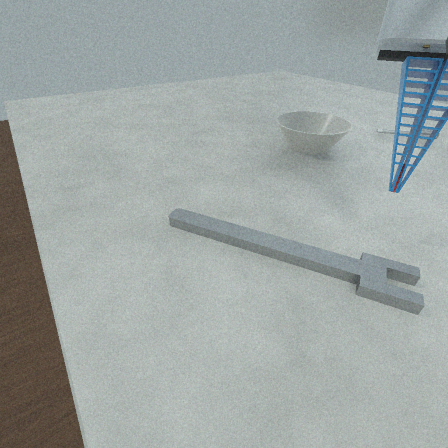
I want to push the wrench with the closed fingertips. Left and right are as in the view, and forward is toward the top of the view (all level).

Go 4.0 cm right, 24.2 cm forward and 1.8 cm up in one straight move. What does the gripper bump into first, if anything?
Nothing
